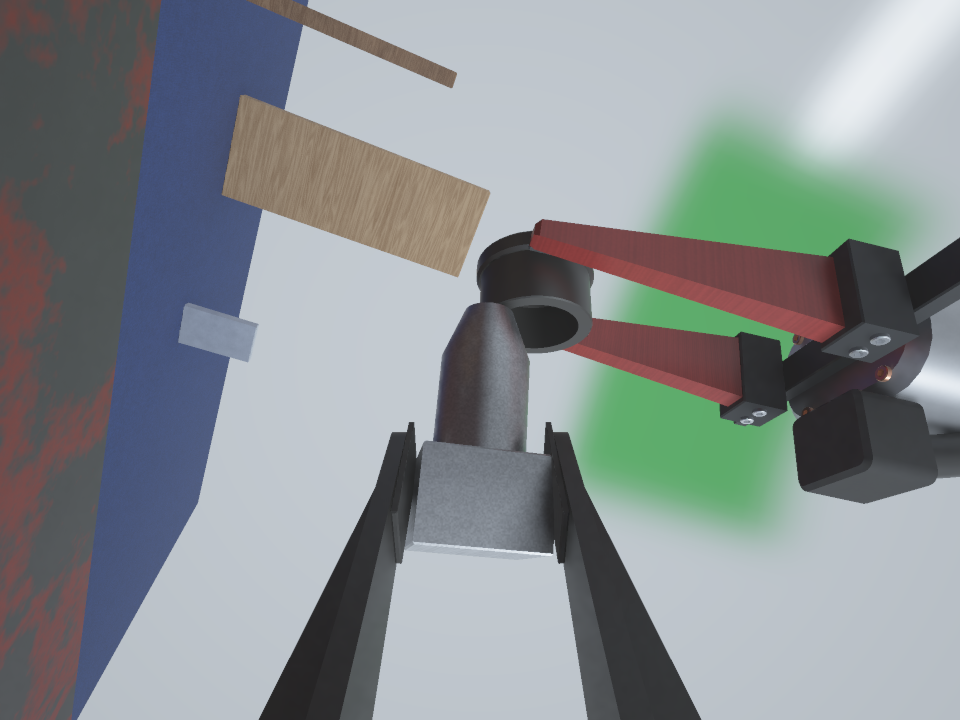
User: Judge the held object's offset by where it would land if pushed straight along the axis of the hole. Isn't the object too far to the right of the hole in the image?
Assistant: No
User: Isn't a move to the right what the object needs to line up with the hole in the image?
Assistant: Yes
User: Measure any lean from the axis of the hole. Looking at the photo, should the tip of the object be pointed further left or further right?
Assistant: It should be pointed further left.
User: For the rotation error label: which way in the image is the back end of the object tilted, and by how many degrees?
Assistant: Left, 2°
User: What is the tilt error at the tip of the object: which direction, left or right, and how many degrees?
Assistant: Right, 2°
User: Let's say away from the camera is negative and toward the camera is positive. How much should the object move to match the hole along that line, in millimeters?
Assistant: -9.8 mm
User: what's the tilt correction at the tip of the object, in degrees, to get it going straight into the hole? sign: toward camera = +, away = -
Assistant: -5°
